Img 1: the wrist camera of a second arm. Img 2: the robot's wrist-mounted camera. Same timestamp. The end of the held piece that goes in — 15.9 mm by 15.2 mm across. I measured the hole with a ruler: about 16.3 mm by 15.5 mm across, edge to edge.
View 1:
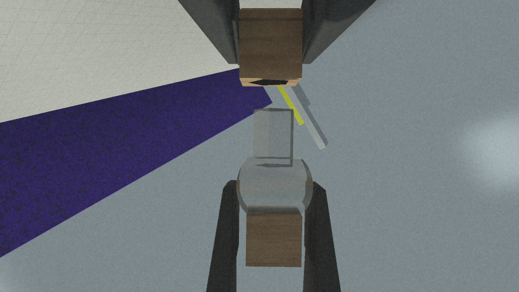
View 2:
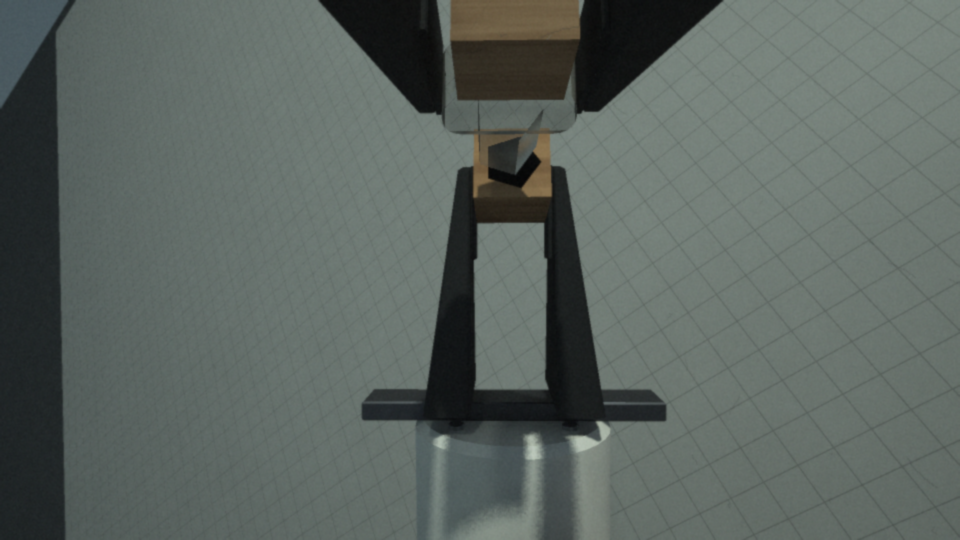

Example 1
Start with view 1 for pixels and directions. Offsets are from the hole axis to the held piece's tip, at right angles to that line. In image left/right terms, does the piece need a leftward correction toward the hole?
Yes
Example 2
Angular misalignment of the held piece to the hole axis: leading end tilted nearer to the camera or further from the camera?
further
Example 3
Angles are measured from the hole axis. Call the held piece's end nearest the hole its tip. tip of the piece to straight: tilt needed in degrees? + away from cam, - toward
-2°
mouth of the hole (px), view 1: (269, 82)
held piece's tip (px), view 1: (275, 109)
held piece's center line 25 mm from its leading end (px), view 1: (273, 173)
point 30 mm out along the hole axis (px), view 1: (269, 158)
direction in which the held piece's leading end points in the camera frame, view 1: [0.02, -1.00, -0.03]
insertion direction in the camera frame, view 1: [0.00, -1.00, -0.07]
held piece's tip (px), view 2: (505, 148)
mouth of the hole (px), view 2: (512, 162)
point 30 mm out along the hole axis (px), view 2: (514, 107)
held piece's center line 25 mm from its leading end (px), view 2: (507, 101)
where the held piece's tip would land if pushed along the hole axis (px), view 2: (504, 164)
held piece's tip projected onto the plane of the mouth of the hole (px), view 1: (275, 82)
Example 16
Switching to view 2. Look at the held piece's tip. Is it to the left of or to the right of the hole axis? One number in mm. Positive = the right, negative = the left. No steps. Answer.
-2.1
